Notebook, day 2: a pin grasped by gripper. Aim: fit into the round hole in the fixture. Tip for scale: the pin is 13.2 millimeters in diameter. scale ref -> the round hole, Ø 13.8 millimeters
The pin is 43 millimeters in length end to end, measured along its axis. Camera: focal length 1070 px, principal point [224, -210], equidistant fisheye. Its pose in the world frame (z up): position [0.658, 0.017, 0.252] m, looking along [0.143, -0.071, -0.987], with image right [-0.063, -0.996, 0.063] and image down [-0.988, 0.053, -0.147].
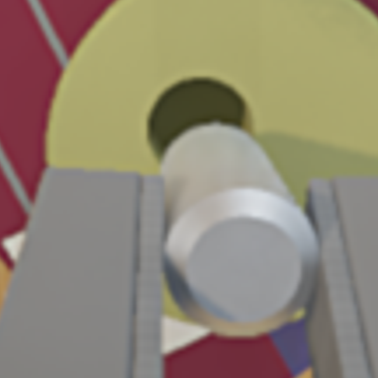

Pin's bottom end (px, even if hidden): [214, 175]
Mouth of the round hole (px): [200, 129]
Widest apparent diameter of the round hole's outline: 108 px
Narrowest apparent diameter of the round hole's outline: 104 px
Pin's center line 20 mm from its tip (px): [225, 210]
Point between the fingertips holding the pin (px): [232, 222]
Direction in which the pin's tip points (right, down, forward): [-0.07, 0.17, 0.98]

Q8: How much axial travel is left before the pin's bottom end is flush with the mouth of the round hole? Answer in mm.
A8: Unclear from nearly end-on: about 0 to 9 mm. A look from the side would settle it.
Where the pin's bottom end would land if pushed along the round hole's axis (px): [211, 164]
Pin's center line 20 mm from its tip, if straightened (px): [224, 215]
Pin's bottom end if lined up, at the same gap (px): [202, 139]

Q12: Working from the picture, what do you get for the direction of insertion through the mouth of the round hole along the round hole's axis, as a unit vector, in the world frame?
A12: [0.00, 0.00, -1.00]

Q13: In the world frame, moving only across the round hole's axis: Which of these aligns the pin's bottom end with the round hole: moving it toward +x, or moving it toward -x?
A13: +x

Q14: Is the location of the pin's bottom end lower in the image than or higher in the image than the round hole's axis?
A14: Lower

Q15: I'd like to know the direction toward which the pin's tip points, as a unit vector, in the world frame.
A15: [-0.03, 0.00, -1.00]

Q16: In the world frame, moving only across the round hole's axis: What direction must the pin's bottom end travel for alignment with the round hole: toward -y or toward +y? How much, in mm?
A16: 1 mm +y

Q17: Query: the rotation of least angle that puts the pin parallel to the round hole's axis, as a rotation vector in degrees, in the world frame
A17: [0, -1, 0]

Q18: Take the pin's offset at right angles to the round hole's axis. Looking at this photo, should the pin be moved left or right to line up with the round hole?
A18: It should be moved left.

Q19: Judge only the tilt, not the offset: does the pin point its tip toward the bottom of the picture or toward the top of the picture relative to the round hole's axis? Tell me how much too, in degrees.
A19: 1° down
